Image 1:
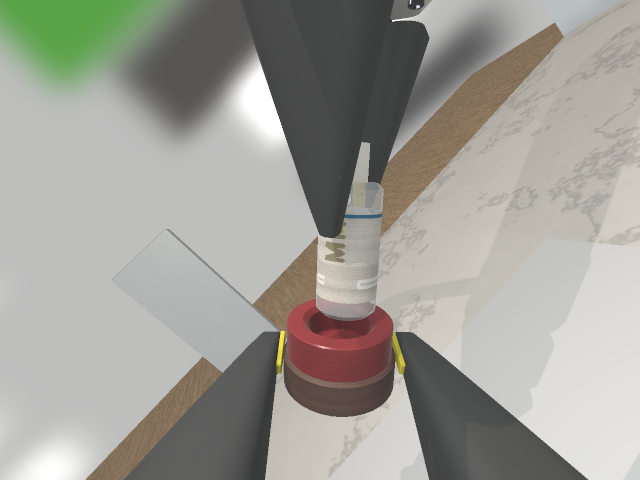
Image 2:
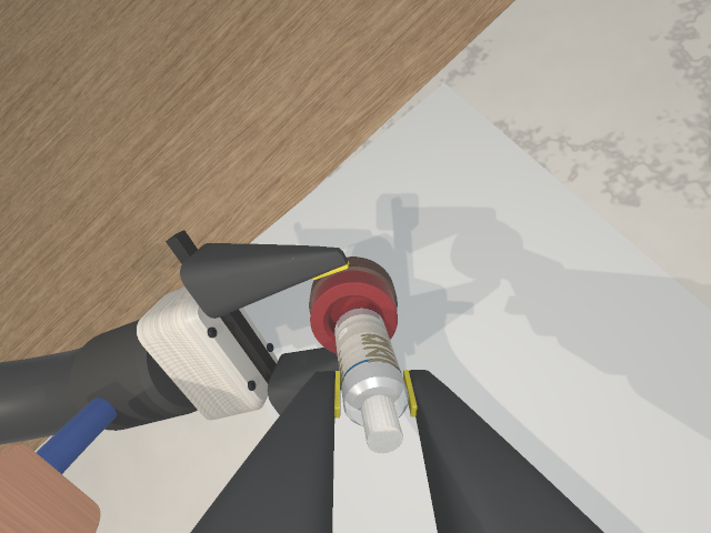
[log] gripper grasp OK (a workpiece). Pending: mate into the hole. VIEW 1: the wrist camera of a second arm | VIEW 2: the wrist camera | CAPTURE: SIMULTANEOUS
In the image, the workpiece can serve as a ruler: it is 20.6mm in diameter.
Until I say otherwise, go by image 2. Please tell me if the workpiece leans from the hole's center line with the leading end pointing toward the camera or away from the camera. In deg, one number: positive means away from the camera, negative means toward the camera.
0

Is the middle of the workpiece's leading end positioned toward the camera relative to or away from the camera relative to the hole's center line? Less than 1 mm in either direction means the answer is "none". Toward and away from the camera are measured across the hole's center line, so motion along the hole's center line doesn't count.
Away

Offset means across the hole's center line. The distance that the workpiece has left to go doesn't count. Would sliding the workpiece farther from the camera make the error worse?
Yes

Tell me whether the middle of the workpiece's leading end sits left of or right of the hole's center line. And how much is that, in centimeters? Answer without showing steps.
Right, 0.20 cm

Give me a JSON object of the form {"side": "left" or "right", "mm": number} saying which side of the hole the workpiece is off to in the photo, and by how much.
{"side": "right", "mm": 2.0}

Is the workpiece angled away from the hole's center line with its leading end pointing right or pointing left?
Left

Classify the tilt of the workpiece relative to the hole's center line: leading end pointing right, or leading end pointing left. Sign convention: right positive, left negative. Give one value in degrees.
-5

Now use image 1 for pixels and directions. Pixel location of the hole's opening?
(339, 318)

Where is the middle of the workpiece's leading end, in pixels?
(345, 310)

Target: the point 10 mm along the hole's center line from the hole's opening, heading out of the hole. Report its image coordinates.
(340, 292)

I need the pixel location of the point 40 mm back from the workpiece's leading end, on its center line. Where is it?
(351, 195)

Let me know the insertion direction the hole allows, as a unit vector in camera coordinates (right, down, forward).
[0.00, 0.96, 0.28]

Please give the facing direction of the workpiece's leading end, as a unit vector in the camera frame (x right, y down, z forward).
[-0.03, 0.98, 0.20]

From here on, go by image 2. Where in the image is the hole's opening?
(354, 322)

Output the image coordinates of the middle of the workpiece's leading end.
(359, 327)

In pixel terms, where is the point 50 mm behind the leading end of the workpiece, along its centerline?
(380, 422)

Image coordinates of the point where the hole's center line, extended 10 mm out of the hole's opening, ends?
(354, 336)

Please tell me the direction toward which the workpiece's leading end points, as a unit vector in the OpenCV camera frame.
[-0.10, -0.42, 0.90]

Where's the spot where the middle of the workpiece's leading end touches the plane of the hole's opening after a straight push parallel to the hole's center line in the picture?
(359, 324)

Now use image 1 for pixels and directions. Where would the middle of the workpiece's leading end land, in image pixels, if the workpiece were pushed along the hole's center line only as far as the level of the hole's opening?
(344, 316)

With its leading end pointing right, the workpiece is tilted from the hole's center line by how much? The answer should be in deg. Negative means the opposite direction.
-1

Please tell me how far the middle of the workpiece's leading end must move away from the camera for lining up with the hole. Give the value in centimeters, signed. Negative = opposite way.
-0.16

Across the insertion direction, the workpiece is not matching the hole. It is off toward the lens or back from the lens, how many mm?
Back from the lens, 1.6 mm.
